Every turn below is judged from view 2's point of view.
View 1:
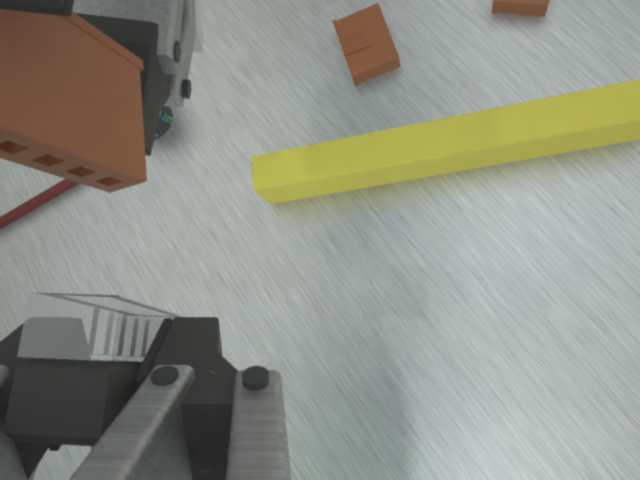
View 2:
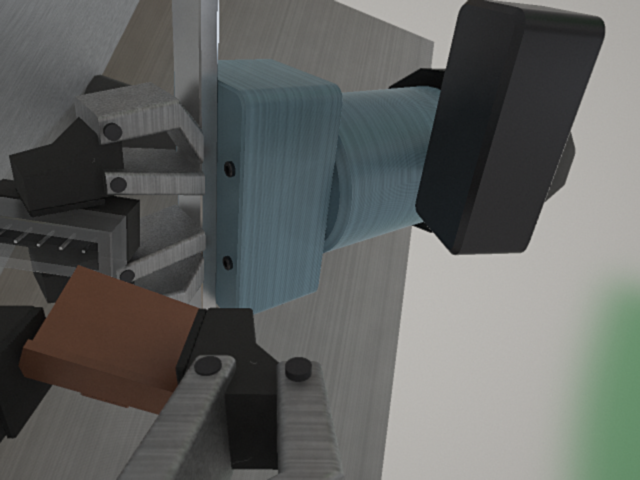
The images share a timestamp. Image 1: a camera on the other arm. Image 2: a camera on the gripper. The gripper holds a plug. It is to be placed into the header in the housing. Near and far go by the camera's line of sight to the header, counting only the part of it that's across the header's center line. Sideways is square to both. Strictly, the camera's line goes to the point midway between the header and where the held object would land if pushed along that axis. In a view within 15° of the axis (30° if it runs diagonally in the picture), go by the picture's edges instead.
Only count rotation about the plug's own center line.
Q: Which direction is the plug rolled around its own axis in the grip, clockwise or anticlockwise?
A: Clockwise

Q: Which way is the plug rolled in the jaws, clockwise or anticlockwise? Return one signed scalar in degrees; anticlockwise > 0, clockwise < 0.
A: -27
